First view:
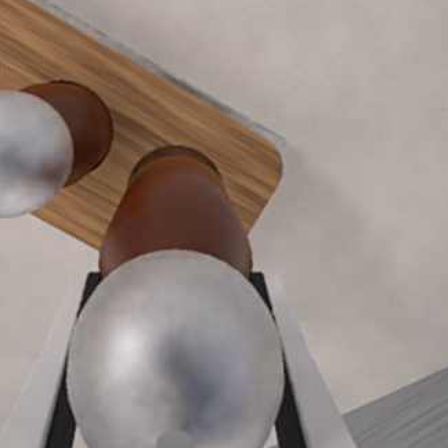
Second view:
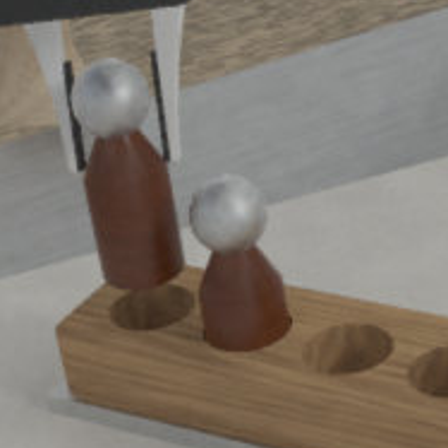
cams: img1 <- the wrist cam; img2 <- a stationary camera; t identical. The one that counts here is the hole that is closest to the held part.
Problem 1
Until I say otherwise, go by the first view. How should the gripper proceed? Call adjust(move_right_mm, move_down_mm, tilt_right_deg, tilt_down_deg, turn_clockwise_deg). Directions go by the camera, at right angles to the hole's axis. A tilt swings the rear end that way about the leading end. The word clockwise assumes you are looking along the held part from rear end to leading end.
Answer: adjust(-0.1, 0.1, 0, 0, 0)

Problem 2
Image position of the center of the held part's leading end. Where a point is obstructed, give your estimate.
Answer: x=175, y=207

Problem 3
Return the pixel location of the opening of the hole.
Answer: x=175, y=193

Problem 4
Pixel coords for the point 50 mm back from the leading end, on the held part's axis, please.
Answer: x=175, y=363

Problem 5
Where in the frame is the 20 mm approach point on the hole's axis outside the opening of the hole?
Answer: x=175, y=220

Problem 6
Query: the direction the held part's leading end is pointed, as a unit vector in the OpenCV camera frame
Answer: [0.00, -0.11, 0.99]

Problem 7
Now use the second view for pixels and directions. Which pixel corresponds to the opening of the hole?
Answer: x=152, y=307

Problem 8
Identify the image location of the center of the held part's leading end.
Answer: x=144, y=269

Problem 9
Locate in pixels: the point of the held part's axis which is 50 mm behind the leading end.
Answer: x=110, y=96

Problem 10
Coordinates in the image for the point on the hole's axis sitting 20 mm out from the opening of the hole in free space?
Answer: x=139, y=241

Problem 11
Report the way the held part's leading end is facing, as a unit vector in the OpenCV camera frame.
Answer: [0.13, 0.85, 0.52]

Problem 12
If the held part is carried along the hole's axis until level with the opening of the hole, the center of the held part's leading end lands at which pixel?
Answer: x=151, y=307

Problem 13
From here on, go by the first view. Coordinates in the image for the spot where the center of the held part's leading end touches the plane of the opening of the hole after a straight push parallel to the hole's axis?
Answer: x=175, y=192

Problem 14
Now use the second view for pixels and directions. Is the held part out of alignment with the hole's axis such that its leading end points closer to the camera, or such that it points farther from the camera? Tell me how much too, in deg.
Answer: 0°
